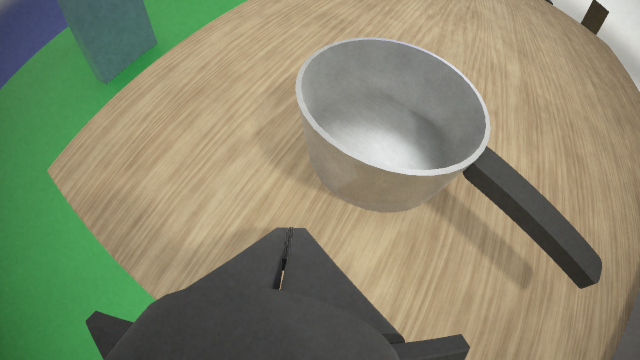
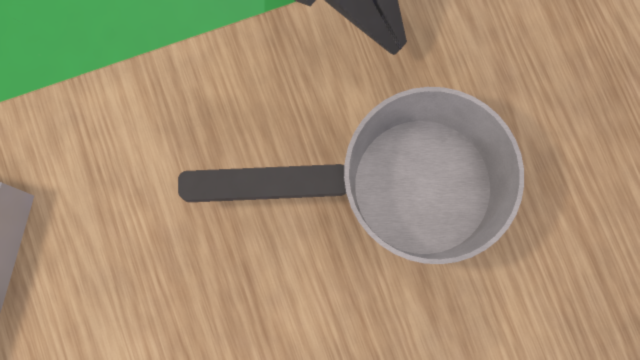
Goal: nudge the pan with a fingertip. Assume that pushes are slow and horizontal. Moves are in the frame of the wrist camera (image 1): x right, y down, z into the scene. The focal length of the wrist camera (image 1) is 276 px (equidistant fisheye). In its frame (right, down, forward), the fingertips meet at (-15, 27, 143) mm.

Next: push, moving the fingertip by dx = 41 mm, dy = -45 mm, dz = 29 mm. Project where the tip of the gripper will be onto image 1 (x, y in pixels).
(361, 151)

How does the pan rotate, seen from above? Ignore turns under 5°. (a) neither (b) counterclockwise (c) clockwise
a

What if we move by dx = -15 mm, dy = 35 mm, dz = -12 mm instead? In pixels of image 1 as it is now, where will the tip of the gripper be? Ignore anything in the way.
(262, 300)

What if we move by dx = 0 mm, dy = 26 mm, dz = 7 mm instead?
(293, 273)

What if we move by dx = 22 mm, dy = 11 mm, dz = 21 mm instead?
(330, 243)
